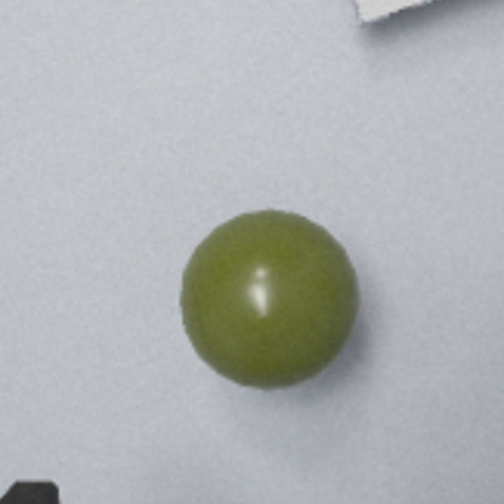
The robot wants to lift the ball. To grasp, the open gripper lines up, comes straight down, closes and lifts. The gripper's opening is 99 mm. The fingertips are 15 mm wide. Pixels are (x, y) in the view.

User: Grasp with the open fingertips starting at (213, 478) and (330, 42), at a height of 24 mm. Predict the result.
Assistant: It's held firmly, and lifts cleanly.
